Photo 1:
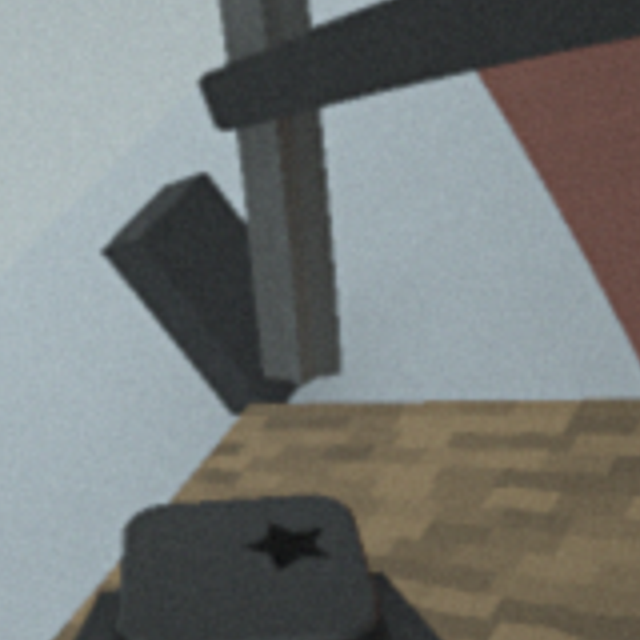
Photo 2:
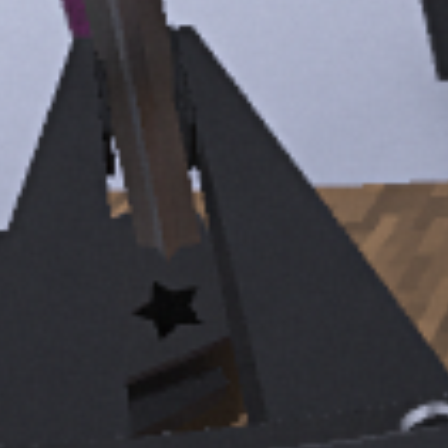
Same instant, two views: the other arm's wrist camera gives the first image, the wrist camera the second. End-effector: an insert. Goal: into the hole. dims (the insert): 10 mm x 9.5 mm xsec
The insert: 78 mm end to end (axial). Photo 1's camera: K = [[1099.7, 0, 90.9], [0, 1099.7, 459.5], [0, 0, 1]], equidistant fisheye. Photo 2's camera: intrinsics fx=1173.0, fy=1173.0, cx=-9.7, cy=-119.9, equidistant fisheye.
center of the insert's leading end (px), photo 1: (304, 372)
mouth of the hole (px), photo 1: (288, 544)
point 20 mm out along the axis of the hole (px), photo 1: (287, 415)
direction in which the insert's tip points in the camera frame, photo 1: [0.17, 0.84, 0.52]
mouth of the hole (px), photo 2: (169, 308)
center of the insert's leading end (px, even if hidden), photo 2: (169, 237)
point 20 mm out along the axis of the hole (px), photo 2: (165, 247)
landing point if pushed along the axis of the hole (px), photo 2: (174, 318)
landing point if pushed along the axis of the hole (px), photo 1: (305, 543)
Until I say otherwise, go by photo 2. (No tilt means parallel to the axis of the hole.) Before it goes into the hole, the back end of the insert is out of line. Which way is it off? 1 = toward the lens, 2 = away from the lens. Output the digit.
2
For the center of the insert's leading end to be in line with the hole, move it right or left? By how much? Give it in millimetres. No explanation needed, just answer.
0.7 mm left
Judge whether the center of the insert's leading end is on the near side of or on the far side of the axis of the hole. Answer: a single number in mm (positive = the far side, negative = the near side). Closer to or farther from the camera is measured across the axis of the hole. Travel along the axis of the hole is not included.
-2.2
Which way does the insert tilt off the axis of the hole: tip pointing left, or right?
right
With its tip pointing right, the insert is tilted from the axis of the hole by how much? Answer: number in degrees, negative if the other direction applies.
4
